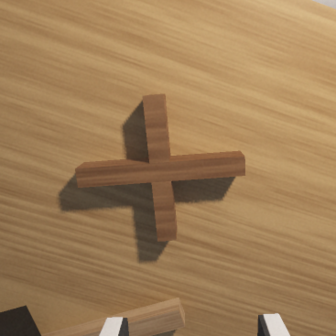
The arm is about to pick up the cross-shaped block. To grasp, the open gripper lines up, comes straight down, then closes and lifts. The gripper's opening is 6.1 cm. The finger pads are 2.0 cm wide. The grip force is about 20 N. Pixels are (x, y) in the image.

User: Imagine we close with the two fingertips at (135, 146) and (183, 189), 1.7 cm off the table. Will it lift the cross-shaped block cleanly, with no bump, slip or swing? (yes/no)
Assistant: yes
